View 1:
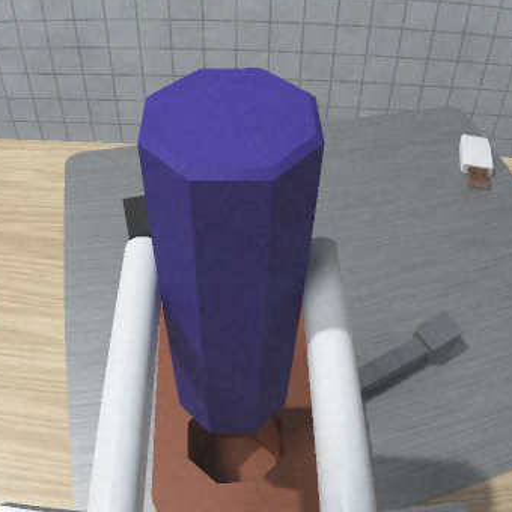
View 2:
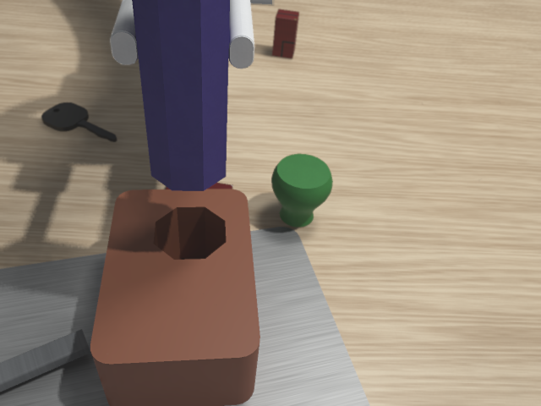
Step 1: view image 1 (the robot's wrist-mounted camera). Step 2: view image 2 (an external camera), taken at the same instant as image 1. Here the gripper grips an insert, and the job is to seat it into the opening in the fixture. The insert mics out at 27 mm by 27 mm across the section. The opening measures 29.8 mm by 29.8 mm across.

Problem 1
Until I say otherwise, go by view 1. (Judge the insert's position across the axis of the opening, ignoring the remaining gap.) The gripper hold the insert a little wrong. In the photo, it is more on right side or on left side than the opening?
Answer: Left side

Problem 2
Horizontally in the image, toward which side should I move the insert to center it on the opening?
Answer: The right.

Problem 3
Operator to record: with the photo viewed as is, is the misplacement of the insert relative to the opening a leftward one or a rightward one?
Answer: Leftward
